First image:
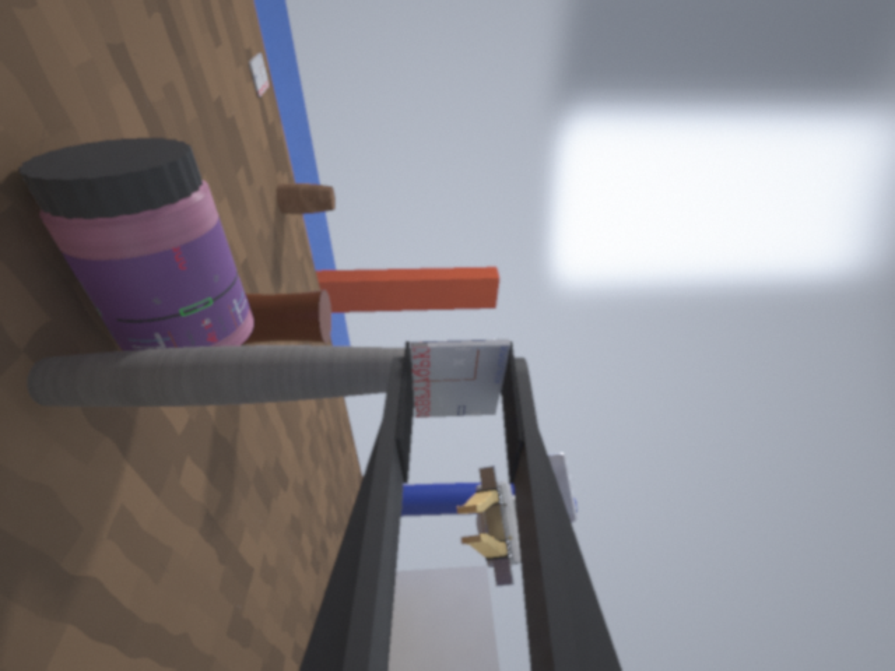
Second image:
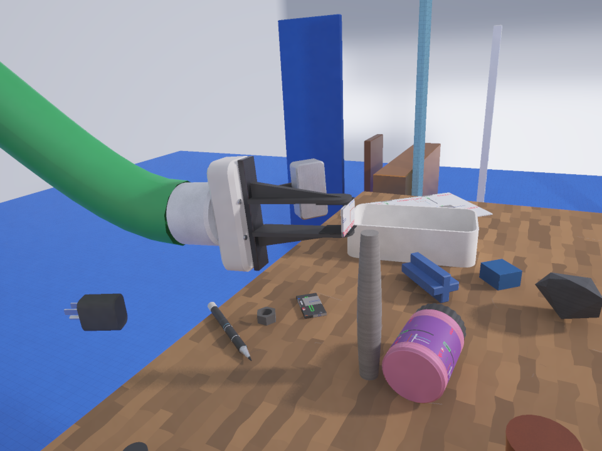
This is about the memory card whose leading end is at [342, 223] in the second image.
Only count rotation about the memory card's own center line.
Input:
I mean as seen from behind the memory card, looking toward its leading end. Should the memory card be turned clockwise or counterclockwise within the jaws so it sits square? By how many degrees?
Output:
clockwise, 4 degrees
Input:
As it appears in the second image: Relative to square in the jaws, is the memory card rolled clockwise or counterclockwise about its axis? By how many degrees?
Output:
clockwise, 4 degrees
